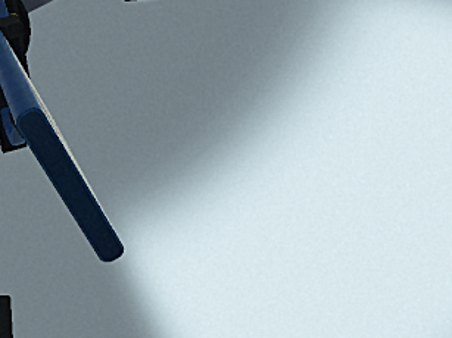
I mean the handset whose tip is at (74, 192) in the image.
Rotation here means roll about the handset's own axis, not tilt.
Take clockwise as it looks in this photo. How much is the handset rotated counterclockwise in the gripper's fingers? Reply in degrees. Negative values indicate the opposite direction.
20

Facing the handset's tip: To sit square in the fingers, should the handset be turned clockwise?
yes

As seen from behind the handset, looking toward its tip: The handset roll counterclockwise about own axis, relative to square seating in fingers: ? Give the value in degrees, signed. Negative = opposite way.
-20

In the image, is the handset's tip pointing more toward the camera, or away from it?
toward

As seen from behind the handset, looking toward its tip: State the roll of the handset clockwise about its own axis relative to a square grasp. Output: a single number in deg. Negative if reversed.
20
